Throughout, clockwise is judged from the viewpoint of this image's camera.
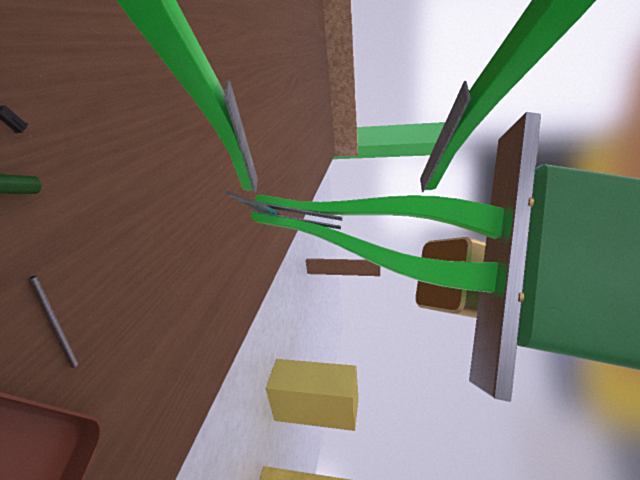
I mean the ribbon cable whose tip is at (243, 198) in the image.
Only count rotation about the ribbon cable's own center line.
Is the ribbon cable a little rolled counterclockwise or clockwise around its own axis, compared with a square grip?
Clockwise
